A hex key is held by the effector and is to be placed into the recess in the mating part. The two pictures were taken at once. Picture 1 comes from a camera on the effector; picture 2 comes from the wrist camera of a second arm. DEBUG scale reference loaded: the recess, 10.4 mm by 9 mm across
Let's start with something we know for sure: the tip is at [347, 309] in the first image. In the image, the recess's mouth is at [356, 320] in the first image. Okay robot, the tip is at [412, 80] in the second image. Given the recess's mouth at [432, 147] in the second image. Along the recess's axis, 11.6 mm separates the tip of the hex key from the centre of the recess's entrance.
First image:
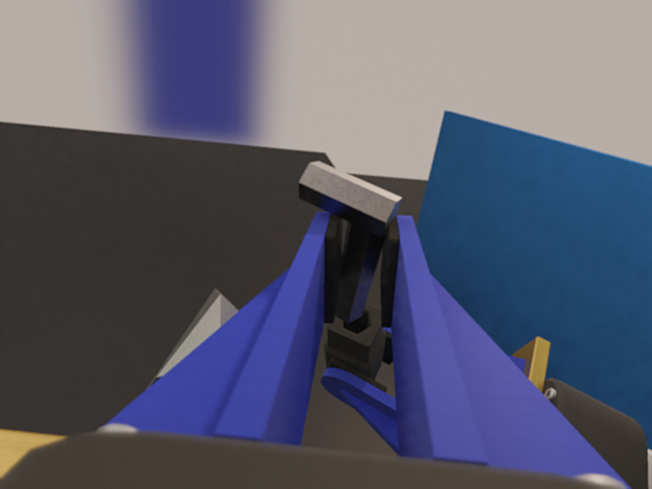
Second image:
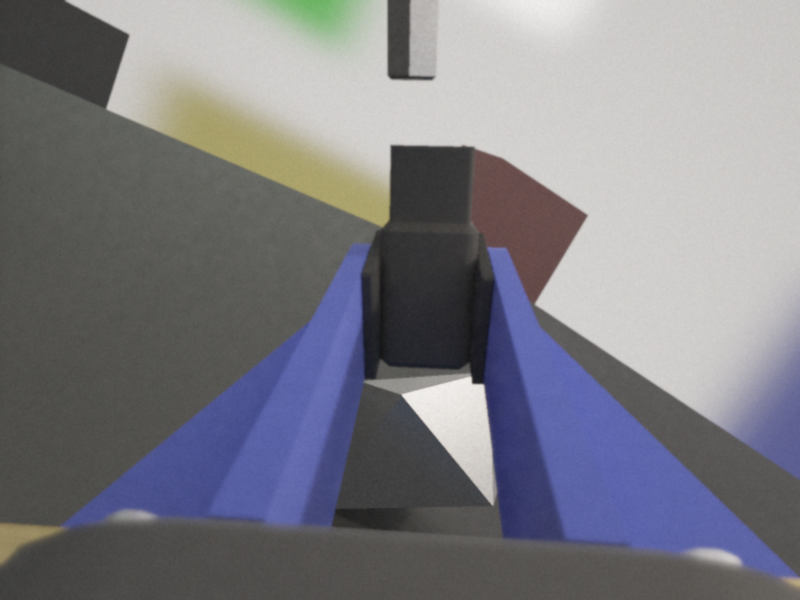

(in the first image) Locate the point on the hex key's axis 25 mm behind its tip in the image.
[358, 264]
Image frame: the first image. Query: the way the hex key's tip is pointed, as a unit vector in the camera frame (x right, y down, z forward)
[-0.07, 0.61, 0.79]
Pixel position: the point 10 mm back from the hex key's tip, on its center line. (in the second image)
[413, 16]
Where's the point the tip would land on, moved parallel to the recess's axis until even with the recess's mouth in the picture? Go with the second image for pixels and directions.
[410, 147]
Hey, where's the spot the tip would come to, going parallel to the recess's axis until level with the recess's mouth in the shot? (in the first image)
[347, 328]
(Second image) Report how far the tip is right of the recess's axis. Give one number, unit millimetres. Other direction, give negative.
-4.2
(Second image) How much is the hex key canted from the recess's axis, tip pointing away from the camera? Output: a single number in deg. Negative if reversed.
7
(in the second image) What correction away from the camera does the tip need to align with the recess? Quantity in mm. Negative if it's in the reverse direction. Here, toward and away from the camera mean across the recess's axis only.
-1.6
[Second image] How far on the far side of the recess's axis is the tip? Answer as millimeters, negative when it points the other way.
1.6
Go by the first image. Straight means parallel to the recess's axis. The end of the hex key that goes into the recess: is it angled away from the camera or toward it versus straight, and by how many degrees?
Away from the camera, 3°
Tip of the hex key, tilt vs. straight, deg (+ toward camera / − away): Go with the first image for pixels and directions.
-3°
